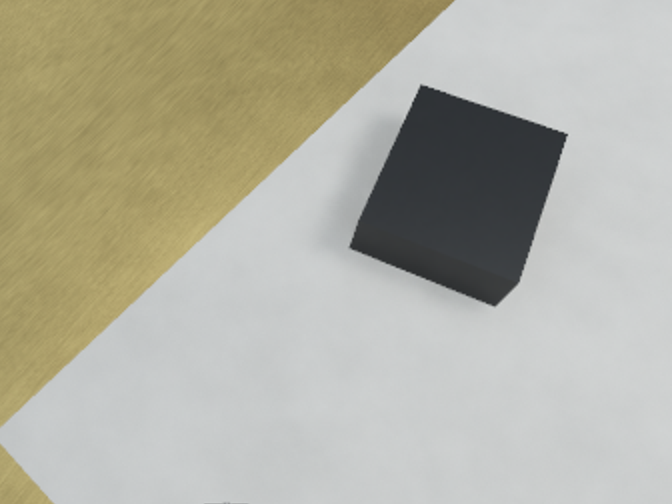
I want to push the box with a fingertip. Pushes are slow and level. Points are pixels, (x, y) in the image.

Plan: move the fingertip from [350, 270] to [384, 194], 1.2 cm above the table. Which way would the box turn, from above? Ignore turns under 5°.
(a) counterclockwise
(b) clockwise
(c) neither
b
